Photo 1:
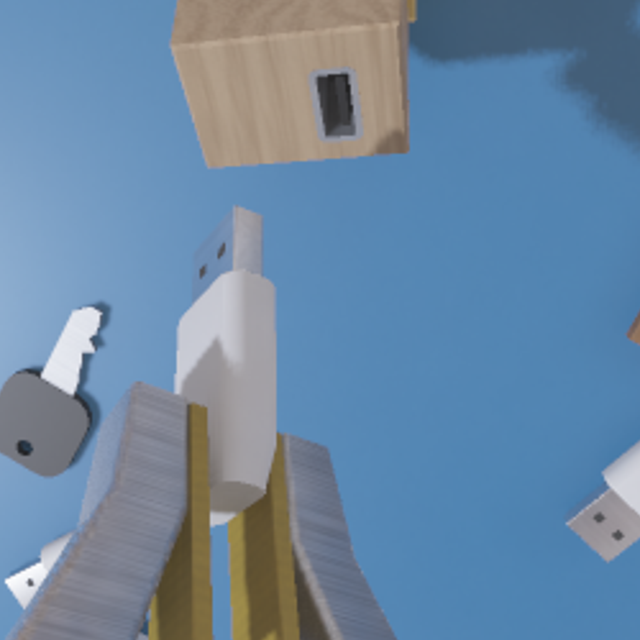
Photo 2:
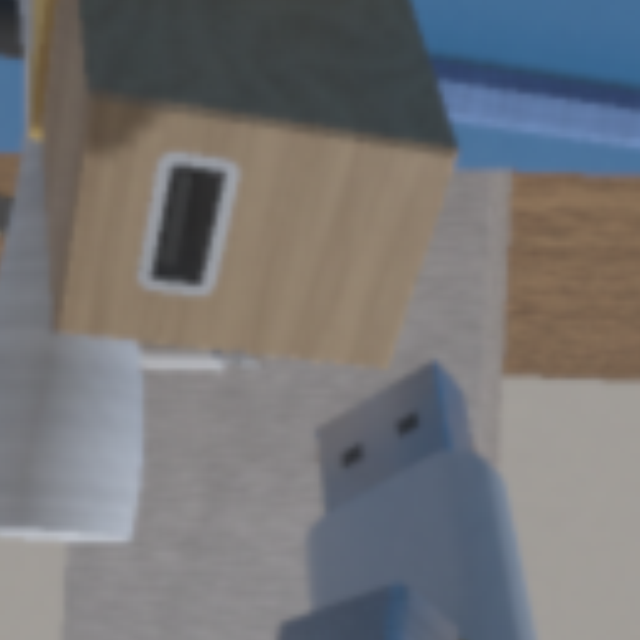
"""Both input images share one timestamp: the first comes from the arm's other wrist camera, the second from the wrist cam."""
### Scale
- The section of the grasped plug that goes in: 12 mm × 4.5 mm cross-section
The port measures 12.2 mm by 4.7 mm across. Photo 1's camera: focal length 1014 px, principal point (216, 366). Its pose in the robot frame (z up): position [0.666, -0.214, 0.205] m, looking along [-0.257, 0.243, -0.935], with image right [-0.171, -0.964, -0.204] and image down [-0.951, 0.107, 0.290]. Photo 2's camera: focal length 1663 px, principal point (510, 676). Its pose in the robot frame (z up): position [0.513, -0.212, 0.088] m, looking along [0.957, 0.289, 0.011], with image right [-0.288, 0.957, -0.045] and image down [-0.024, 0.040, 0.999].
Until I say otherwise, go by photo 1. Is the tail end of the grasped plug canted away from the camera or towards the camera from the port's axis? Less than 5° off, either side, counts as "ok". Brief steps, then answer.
If it were straight, the grasped plug would be seen about 51° from end-on
It's seen about 50° from end-on
Its tail end leans 51 - 50 = 1° towards the camera, so its tip points away from the camera
Answer: ok
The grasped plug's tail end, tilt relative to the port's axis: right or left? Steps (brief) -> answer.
Tip at (227, 234)
30 mm back along its center line: (222, 423)
If it were straight, that would be at (206, 424)
The difference has a component of 16.2 px right
At about 8.13 px/mm, that's 16.2 / 8.13 = 2.0 mm
Its tail end leans asin(2.0 / 30) = 4° that way, so its tip points left
Answer: Right
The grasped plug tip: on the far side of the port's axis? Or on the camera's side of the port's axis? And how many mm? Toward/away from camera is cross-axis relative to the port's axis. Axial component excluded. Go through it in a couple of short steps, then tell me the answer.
Photo 1: tip at (227, 234), port at (336, 106)
Photo 2: tip at (389, 409), port at (187, 226)
Let g be the gap along the axis, d the offset away from photo 1's camera, and s the offset to the right in photo 1
s ≈ -14.0 mm
In photo 1 it looks 17.3 mm out along the axis: 0.69 g + 0.72 d + 0.05 s = 17.3
In photo 2 it looks 15.9 mm out along the axis: 0.59 g - 0.72 d - 0.38 s = 15.9
Solving: g = 22.3 mm, d = 3.6 mm
Answer: Far side, 3.6 mm
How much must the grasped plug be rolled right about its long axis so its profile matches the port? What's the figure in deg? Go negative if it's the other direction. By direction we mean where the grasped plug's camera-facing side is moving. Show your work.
Across its tip, its midline runs from (213, 228) to (241, 239)
Matched to the port, that would run from (211, 235) to (243, 232)
So it's rolled about 41° right
Answer: -41
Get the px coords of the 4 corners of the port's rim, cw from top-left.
(315, 75), (348, 72), (356, 134), (325, 137)
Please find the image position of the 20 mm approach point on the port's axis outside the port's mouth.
(332, 211)
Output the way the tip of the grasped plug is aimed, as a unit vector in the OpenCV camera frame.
[0.03, -0.84, 0.53]
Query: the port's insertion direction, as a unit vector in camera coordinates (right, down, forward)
[0.09, -0.85, 0.52]
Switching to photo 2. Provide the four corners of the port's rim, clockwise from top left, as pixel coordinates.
(171, 162), (226, 171), (202, 286), (149, 279)
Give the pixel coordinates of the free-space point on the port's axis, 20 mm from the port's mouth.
(209, 378)
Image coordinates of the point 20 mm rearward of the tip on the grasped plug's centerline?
(414, 587)
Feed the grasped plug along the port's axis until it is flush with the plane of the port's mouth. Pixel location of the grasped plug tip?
(349, 242)
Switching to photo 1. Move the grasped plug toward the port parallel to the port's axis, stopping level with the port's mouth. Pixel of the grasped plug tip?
(240, 117)
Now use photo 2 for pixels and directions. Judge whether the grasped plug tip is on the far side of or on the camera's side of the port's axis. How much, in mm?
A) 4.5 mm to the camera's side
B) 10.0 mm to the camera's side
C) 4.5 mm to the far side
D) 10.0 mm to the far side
C
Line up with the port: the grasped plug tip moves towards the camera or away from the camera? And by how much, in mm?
Towards, 4.5 mm
